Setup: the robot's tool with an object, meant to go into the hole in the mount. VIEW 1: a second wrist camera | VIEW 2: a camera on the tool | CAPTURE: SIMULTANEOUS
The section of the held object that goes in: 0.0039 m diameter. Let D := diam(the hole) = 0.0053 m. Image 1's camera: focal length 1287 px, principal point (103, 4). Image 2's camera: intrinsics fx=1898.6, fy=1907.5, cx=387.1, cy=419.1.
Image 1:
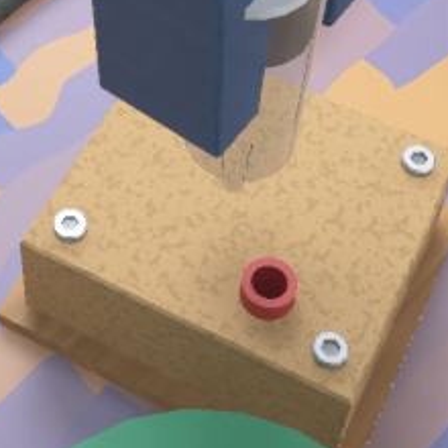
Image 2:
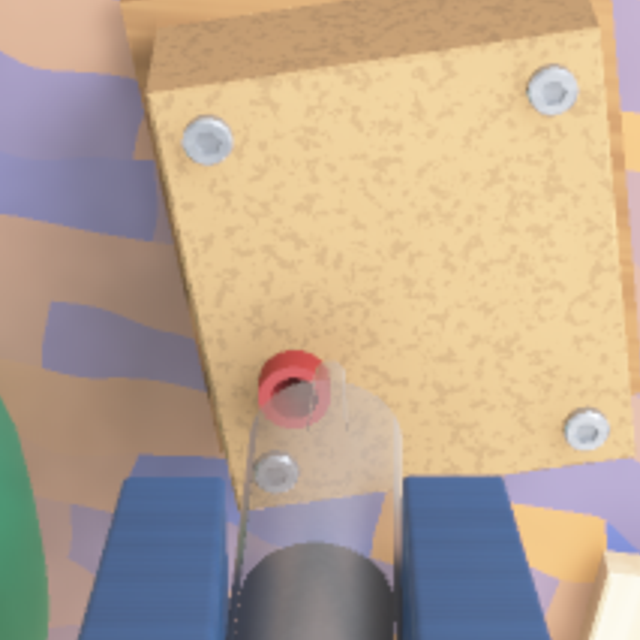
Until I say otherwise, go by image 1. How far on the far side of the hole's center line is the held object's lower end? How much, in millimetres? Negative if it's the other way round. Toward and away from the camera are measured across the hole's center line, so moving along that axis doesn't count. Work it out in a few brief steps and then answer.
Image 1: tip at (232, 182), hole at (269, 282)
Image 2: tip at (330, 373), hole at (294, 398)
Let g be the gap along the axis, d the offset away from image 1's camera, and s the offset to the right in image 1
s ≈ -7.3 mm
In image 1 it looks 12.2 mm out along the axis: 0.49 g + 0.87 d + 0.03 s = 12.2
In image 2 it looks -2.6 mm out along the axis: 0.52 g - 0.38 d + 0.76 s = -2.6
Solving: g = 11.4 mm, d = 7.9 mm
=> 7.9
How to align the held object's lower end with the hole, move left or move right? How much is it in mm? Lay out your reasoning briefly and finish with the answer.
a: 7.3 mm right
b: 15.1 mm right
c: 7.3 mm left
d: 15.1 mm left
Tip at (232, 182), hole at (269, 282)
Gap along the axis ≈ 11.5 mm
Pushed straight in, it lands at (226, 226)
Its miss has a component of 51.4 px left
Scale that way ≈ 7.02 px/mm
Offset = 51.4 / 7.02 = 7.3 mm
=> a
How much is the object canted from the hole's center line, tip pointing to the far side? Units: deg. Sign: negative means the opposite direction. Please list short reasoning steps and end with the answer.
Tip at (232, 182)
10 mm back along its center line: (237, 144)
If it were straight, that would be at (237, 141)
The difference has a component of 3.1 px to the near side
At about 6.14 px/mm, that's 3.1 / 6.14 = 0.5 mm
Its back end leans asin(0.5 / 10) = 3° that way, so its tip points to the far side
=> 3
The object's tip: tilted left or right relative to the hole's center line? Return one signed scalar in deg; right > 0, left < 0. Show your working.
Tip at (232, 182)
10 mm back along its center line: (237, 144)
If it were straight, that would be at (237, 141)
The difference has a component of 0.8 px right
At about 7.55 px/mm, that's 0.8 / 7.55 = 0.1 mm
Its back end leans asin(0.1 / 10) = 1° that way, so its tip points left
=> -1
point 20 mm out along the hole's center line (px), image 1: (284, 206)
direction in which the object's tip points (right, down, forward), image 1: [0.00, 0.62, 0.79]
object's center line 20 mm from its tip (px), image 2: (323, 488)
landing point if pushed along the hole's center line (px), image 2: (329, 318)
